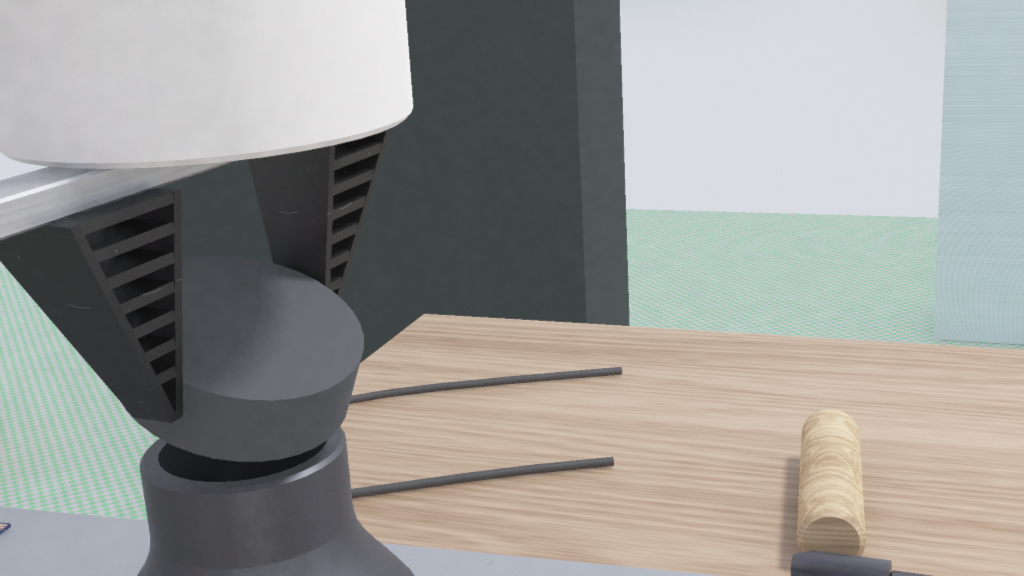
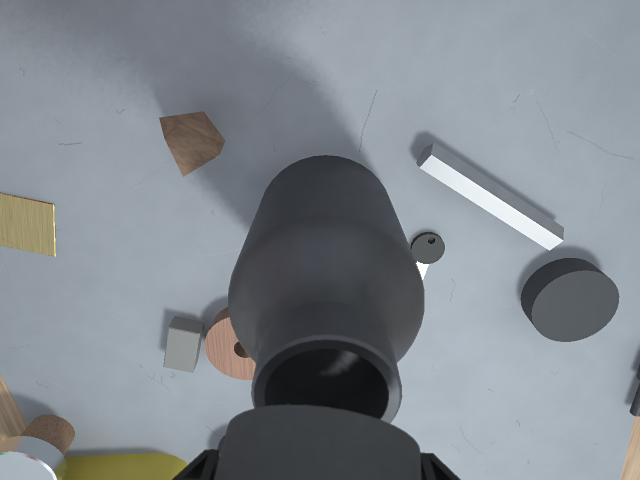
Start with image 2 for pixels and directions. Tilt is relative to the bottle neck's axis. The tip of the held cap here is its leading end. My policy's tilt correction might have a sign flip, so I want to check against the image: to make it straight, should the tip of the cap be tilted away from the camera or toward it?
The tip should be tilted away from the camera.
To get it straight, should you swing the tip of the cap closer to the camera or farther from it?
farther
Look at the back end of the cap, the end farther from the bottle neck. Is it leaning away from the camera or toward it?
Away
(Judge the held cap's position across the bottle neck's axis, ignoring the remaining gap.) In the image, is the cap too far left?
Yes
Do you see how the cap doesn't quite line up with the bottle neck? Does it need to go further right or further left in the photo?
It needs to go further right.
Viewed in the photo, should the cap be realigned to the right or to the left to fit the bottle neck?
Right
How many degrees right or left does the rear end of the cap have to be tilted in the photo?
6° right.
